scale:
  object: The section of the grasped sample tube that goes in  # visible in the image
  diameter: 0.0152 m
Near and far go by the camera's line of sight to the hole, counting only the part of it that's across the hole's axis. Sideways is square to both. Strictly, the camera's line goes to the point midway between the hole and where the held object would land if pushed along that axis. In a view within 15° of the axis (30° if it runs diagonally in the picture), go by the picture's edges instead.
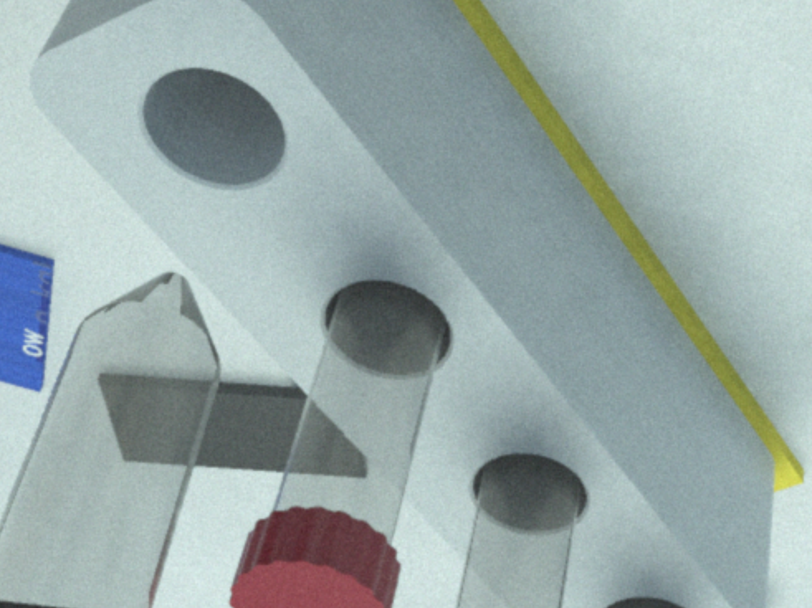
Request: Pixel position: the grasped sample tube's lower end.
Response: [173, 285]

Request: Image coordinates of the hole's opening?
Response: [213, 130]

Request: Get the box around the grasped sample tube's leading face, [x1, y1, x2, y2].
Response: [155, 271, 190, 299]

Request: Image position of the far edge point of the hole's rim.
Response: [193, 178]

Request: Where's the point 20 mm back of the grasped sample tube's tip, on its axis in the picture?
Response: [134, 396]

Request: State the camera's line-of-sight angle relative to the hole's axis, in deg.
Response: 40 degrees

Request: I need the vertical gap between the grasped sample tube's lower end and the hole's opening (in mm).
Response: 33 mm

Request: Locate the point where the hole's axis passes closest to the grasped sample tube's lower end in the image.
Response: [140, 303]

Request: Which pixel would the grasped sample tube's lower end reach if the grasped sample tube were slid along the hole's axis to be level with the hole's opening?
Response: [243, 113]

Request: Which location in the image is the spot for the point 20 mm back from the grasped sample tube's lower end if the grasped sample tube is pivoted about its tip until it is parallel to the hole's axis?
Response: [122, 409]

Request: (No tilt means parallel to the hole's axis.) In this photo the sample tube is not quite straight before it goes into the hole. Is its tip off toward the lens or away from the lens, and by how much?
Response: Away from the lens, 7°

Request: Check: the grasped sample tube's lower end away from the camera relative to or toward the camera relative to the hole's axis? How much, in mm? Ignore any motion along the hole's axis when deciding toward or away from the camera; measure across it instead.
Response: toward, 5 mm

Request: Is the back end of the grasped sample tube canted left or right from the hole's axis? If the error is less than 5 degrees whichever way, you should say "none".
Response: none

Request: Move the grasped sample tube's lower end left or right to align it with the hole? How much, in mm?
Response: left, 2 mm

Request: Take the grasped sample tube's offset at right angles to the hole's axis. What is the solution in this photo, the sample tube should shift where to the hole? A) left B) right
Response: A
